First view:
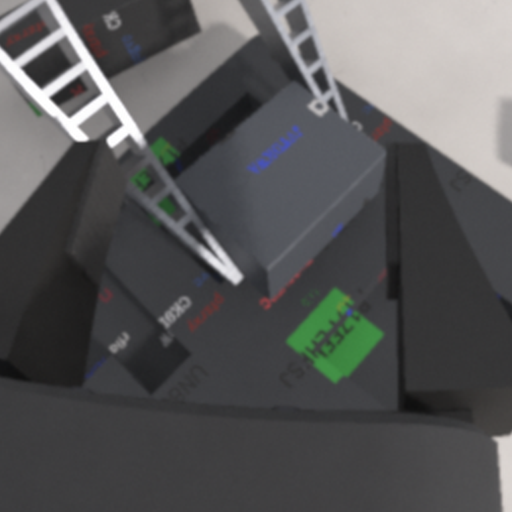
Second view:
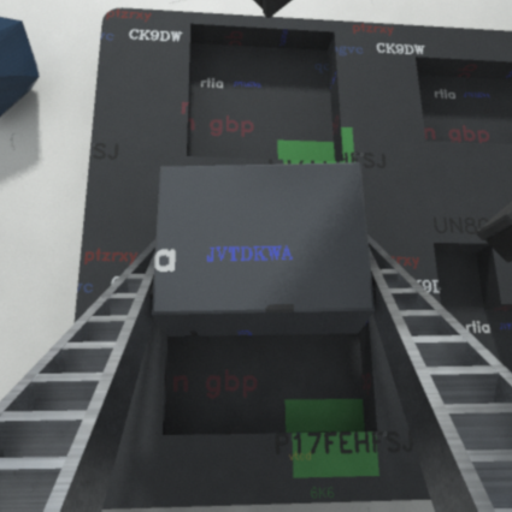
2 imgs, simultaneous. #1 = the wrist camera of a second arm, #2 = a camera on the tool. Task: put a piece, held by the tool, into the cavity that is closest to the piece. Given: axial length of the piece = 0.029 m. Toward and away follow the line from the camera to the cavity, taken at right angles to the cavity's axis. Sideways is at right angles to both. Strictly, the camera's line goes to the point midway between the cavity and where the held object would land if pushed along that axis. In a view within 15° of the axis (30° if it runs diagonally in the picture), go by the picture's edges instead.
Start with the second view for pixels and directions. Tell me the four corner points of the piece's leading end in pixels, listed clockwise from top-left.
(176, 209), (345, 206), (355, 331), (171, 334)
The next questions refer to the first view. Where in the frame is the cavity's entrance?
(233, 181)
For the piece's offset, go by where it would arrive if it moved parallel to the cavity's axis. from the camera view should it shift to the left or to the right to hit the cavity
to the left
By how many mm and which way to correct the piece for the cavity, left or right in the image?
12.9 mm left
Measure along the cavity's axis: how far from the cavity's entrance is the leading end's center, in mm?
6.2 mm
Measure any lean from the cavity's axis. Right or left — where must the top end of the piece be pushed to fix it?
It must be pushed to the left.
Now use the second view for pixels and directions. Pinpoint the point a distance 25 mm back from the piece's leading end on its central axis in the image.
(261, 239)
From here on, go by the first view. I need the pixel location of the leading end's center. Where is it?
(281, 207)
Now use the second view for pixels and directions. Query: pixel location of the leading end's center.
(262, 267)
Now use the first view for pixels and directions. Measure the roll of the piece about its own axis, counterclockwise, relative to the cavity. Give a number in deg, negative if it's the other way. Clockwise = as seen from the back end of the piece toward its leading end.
0
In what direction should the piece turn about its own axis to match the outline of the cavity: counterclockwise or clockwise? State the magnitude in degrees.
0 degrees
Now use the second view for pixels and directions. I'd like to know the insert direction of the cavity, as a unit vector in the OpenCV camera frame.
[-0.11, 0.34, 0.94]
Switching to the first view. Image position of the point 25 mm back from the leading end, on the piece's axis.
(281, 173)
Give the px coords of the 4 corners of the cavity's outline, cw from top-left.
(132, 199), (247, 91), (339, 161), (220, 284)
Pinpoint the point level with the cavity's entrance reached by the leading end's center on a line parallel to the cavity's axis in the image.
(284, 214)
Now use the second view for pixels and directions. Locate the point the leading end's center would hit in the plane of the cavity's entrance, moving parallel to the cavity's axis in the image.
(260, 272)
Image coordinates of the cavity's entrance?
(270, 347)
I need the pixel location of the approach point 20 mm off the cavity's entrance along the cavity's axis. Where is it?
(279, 338)
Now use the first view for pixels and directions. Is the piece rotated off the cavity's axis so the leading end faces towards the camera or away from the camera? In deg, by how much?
0 degrees
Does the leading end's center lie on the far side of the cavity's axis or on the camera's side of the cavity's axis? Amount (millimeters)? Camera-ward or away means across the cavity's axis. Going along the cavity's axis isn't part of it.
Camera's side, 20.1 mm
